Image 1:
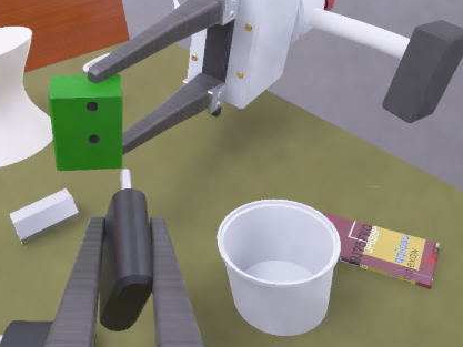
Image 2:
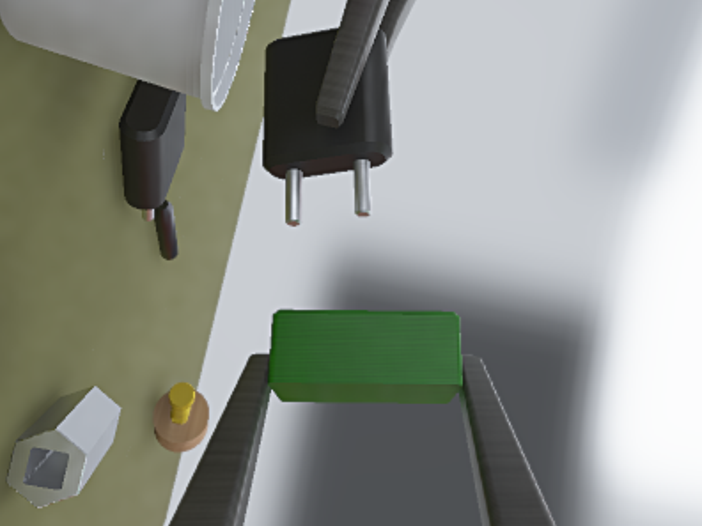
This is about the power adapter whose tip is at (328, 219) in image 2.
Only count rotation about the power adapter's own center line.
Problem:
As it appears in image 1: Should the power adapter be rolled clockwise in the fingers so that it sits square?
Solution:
no
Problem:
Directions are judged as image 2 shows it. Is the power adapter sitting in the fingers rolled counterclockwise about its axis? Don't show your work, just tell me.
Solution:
yes
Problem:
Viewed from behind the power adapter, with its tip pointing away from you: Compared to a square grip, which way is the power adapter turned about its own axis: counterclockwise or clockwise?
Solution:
clockwise
